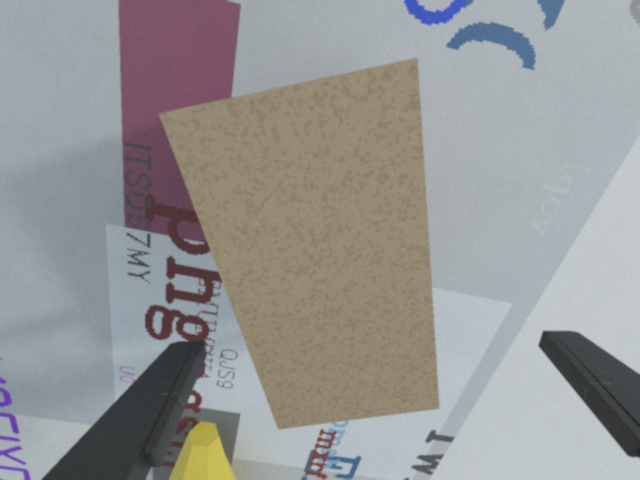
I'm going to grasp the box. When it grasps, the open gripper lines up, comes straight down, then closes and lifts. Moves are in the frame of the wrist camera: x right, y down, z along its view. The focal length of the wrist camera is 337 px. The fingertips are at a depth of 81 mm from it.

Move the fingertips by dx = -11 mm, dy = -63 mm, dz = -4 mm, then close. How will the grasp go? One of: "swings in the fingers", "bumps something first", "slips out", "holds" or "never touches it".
slips out
